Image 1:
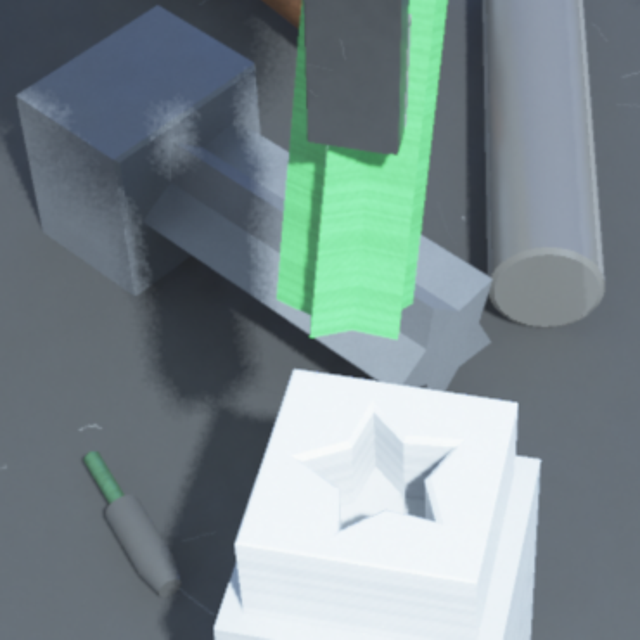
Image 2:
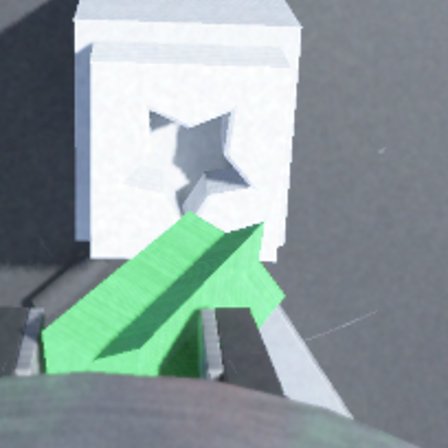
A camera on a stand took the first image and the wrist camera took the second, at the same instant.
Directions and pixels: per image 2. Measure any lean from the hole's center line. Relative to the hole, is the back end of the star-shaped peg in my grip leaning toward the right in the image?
No
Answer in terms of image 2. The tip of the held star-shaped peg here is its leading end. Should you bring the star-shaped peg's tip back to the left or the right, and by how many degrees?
The left, 21°
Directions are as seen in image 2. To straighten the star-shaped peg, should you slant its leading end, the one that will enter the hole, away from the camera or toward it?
toward
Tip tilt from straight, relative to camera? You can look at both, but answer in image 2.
6° away from the camera.
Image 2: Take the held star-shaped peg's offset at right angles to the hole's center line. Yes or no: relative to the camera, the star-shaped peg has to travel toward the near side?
Yes
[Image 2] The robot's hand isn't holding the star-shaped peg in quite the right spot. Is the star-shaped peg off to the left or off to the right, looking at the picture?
It's off to the right.
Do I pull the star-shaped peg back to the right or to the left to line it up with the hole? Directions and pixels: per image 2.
left
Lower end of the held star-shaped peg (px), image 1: (347, 311)
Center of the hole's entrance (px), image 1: (380, 470)
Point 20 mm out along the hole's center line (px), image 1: (378, 399)
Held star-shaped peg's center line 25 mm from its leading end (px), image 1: (361, 171)
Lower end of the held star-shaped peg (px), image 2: (225, 267)
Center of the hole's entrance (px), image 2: (187, 166)
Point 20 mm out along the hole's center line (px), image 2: (190, 197)
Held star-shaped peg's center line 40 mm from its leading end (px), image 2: (143, 352)
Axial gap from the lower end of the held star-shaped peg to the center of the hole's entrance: 47.7 mm
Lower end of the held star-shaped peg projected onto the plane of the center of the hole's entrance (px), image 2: (211, 182)
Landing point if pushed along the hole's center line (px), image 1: (356, 490)
